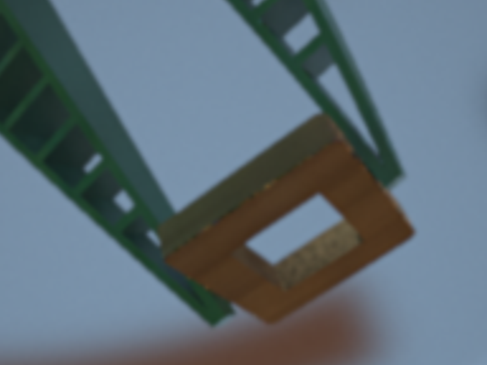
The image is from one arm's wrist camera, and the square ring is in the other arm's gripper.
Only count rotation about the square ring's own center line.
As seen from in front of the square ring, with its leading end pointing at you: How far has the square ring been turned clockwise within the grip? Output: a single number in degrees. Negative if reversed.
5.7
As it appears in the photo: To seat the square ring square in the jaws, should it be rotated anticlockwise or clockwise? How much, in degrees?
5.7° anticlockwise
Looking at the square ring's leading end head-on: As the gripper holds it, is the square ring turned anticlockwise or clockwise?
Clockwise
